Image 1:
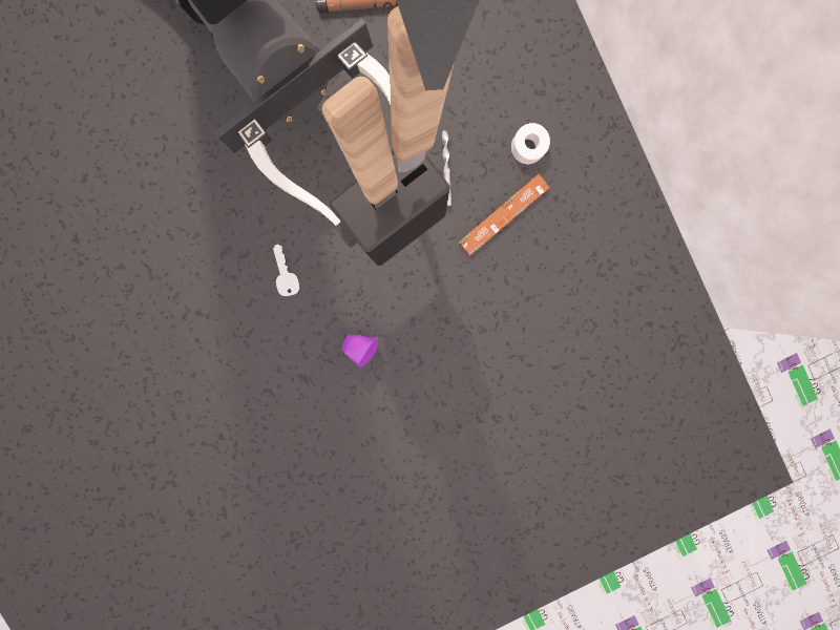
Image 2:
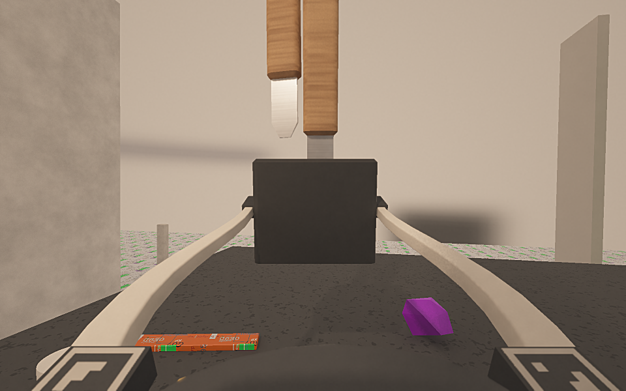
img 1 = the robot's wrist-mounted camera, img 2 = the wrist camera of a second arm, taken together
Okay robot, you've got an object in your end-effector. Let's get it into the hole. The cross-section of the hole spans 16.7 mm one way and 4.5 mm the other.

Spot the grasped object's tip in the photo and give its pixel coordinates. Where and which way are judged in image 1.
[410, 168]

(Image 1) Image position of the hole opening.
[414, 175]

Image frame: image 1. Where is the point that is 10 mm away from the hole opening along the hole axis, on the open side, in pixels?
[413, 168]

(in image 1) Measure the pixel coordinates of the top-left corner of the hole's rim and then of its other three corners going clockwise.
[400, 181], [423, 163], [428, 169], [405, 187]

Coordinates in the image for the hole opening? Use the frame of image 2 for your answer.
[281, 159]

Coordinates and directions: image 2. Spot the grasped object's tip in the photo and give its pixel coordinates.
[285, 137]

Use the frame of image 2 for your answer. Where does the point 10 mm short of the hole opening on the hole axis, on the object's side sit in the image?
[281, 141]

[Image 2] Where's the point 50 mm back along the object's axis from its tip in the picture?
[284, 48]

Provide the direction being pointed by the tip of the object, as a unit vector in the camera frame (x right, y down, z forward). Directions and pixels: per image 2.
[0.01, 1.00, -0.02]

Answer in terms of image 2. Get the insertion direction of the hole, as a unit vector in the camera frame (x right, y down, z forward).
[0.00, 0.99, 0.11]

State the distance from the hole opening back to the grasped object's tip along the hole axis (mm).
12.2 mm

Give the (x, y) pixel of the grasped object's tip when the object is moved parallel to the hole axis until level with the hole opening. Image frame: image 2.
[285, 159]

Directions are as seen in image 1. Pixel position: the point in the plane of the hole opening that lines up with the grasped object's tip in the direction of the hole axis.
[411, 177]

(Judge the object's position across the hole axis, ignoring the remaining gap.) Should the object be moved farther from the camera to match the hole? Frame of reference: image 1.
Yes

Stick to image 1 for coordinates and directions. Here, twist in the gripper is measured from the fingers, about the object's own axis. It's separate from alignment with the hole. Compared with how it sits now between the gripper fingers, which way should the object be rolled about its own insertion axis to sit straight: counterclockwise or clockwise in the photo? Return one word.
clockwise

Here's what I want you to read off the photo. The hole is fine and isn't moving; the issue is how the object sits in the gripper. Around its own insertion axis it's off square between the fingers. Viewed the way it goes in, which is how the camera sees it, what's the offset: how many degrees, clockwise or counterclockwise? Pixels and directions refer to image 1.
25 degrees counterclockwise

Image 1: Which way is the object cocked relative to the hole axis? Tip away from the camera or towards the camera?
away

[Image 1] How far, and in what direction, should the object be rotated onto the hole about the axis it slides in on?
10 degrees counterclockwise

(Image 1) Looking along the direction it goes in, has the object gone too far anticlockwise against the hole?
No

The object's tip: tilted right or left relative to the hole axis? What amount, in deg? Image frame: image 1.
left, 4 deg

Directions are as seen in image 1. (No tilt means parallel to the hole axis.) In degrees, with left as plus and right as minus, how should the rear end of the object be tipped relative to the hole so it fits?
+4°

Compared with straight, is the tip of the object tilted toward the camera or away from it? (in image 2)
The tip is tilted 7° toward the camera.

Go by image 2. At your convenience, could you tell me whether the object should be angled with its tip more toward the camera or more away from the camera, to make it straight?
Away
